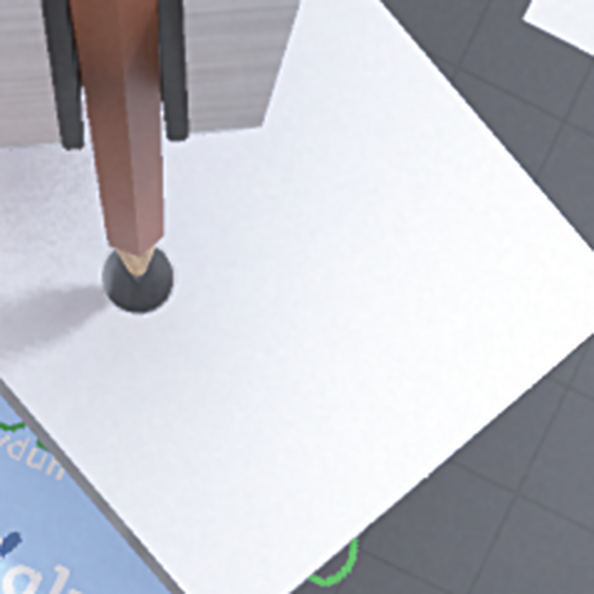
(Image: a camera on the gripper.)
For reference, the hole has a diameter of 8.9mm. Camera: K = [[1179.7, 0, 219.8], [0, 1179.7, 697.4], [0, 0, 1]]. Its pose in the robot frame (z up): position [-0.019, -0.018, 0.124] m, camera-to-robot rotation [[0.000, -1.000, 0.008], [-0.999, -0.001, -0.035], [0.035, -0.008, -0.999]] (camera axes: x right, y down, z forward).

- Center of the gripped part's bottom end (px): [138, 278]
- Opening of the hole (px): [137, 276]
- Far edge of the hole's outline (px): [134, 240]
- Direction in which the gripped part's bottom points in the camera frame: [-0.03, 0.01, 1.00]
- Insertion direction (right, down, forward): [-0.03, 0.01, 1.00]
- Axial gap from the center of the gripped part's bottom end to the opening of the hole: 1 mm
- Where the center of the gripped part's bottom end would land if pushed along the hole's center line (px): [138, 282]
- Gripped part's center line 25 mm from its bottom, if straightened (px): [130, 189]
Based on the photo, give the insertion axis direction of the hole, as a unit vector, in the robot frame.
[0.00, 0.00, -1.00]
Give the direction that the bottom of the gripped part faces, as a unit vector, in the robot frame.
[0.00, 0.00, -1.00]
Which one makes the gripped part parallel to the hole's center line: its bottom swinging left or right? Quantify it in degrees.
0°
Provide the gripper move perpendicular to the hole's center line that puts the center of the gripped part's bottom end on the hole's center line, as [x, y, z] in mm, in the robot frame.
[0.8, 0.2, 0.0]
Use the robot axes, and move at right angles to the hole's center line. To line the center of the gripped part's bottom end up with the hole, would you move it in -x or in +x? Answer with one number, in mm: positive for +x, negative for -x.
+1
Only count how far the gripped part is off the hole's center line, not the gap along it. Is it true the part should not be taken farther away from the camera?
No
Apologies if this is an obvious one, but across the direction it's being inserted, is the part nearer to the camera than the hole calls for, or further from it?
nearer
